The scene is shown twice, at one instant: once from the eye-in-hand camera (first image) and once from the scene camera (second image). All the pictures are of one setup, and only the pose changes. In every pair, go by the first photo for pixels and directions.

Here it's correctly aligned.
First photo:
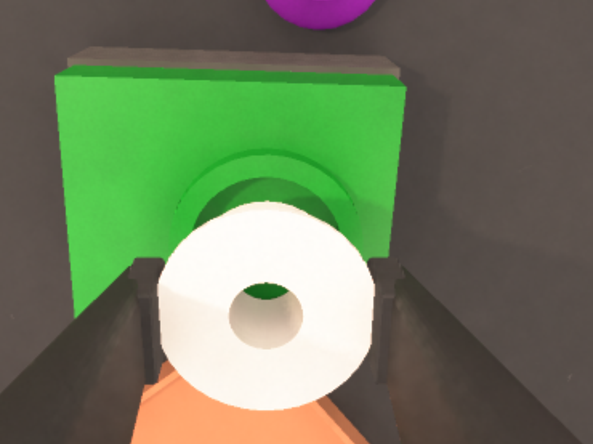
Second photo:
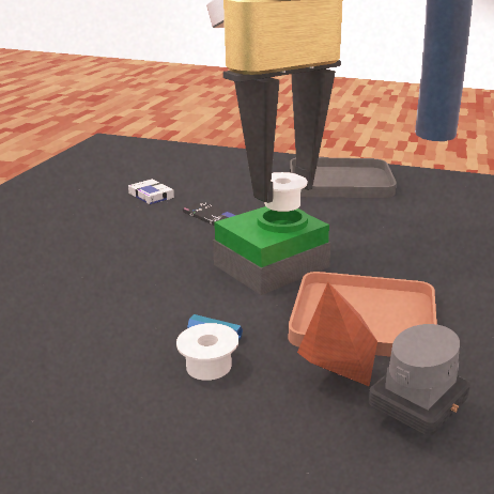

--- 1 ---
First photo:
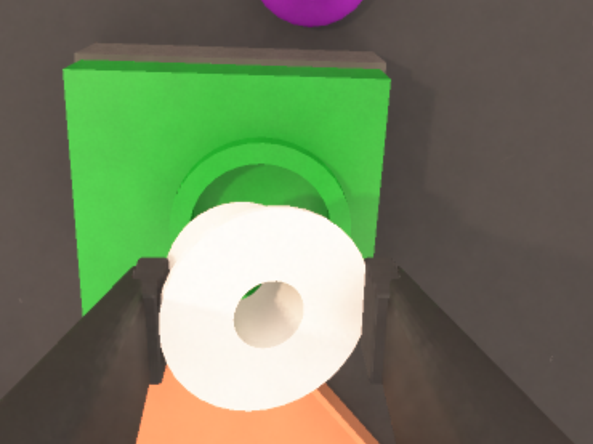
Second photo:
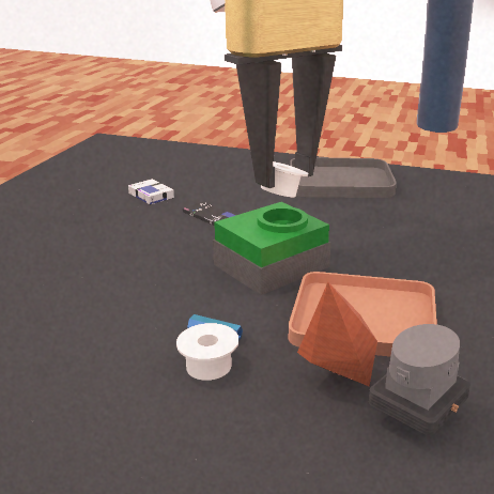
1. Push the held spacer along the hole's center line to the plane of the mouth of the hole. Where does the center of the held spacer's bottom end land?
(239, 231)

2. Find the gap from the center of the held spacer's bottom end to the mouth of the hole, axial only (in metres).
0.0277 m

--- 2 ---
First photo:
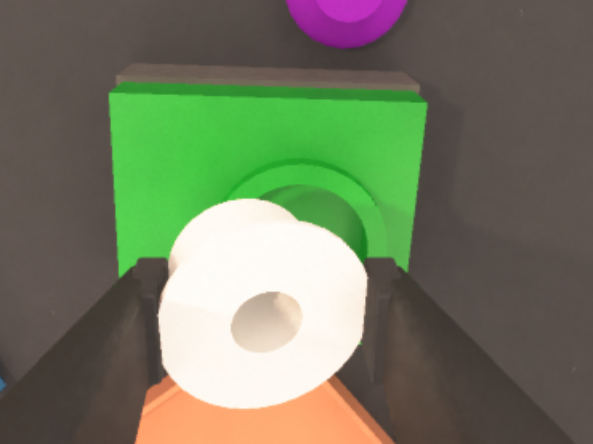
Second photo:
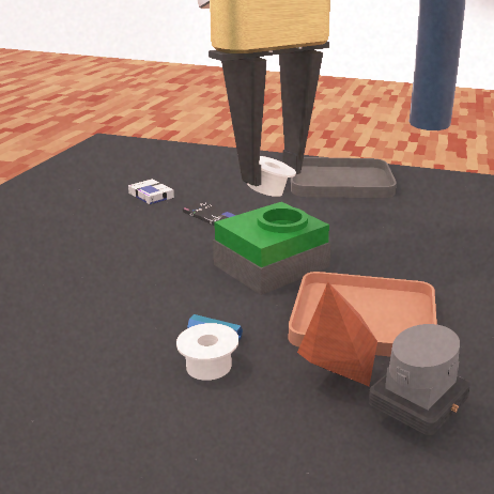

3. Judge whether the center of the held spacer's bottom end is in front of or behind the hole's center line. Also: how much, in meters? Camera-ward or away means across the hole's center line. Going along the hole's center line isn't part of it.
in front, 0.0089 m

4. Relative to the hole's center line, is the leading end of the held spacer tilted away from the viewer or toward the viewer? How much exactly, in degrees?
toward, 9 deg

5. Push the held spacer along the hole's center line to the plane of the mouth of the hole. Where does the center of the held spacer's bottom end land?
(243, 223)

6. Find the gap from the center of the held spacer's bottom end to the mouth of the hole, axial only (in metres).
0.0307 m

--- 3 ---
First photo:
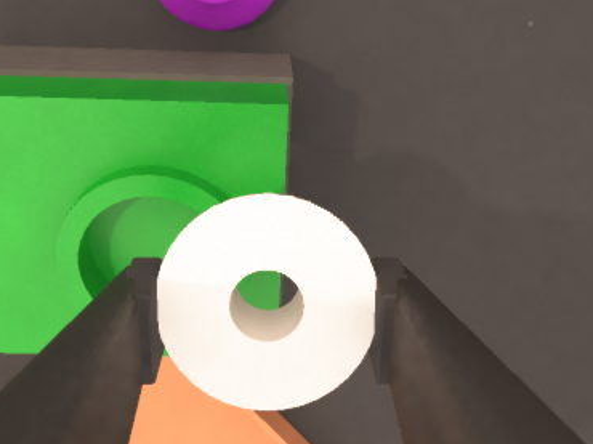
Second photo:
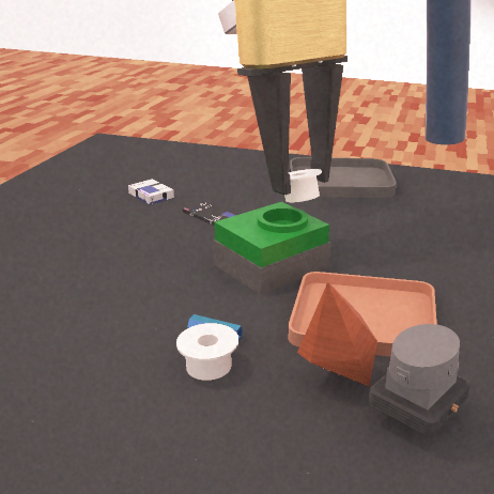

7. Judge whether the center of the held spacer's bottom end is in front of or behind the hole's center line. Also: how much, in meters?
in front, 0.0072 m

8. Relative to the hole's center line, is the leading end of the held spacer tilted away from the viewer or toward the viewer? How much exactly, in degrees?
away, 16 deg

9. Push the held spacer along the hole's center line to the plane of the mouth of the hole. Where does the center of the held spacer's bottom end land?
(267, 257)

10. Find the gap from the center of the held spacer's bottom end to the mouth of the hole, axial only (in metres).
0.0112 m

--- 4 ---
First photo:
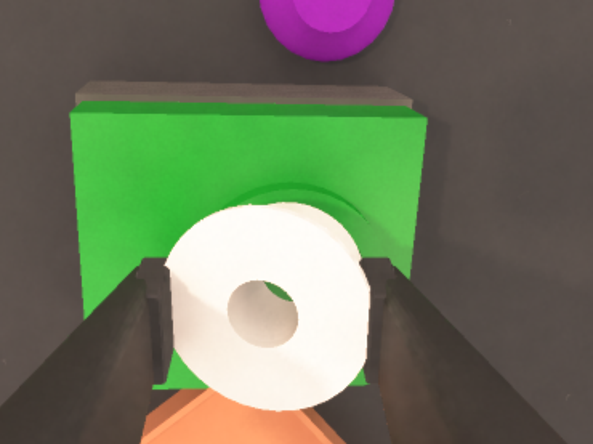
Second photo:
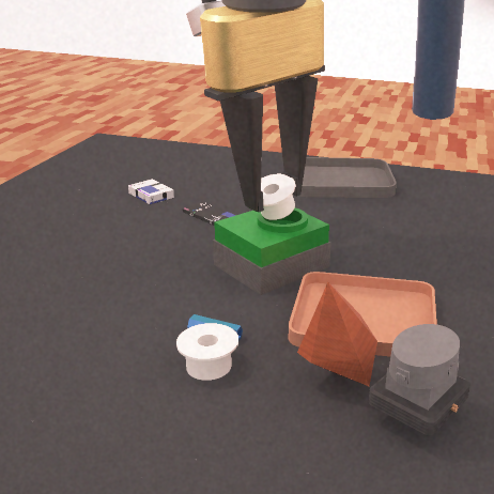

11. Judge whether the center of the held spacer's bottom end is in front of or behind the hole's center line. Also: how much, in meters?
in front, 0.0063 m

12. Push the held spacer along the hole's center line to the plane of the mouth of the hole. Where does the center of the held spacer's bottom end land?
(288, 262)

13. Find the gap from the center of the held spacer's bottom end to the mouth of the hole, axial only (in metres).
0.0067 m
